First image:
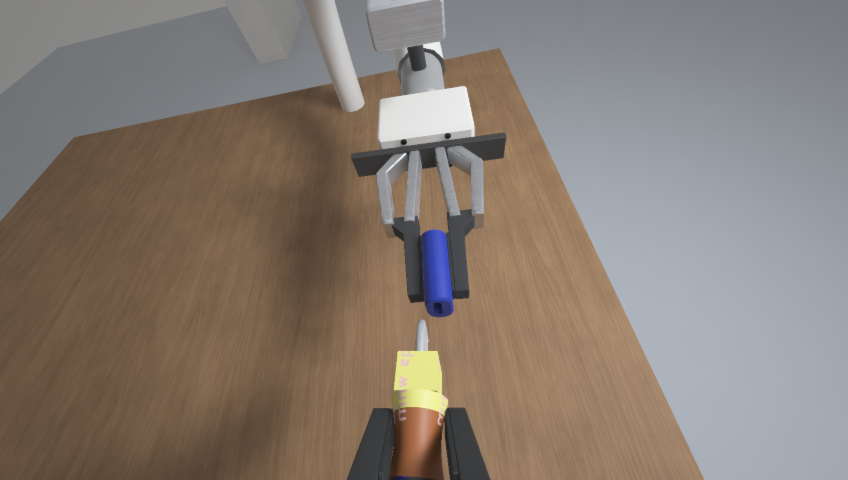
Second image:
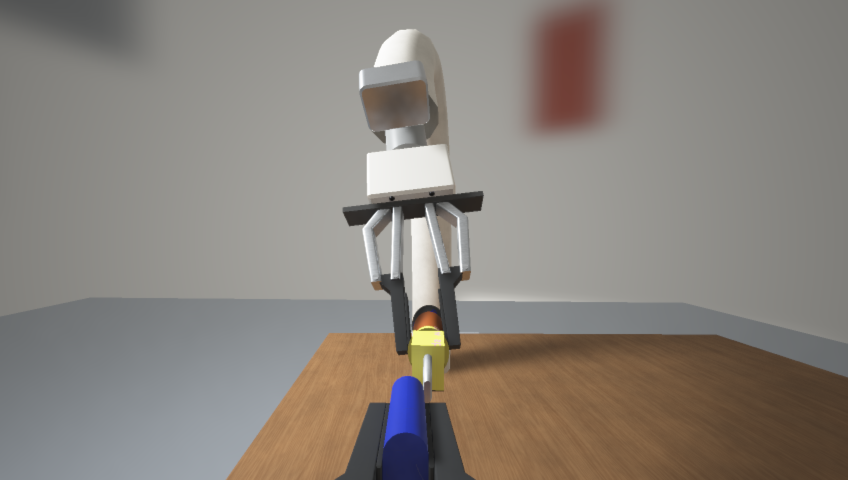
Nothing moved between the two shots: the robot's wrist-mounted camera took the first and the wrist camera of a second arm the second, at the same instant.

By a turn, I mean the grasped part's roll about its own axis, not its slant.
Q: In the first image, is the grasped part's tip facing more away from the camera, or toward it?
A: Away

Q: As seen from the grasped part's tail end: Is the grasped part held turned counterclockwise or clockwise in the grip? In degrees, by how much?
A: 6° counterclockwise

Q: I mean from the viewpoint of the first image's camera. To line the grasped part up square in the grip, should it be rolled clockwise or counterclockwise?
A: Clockwise
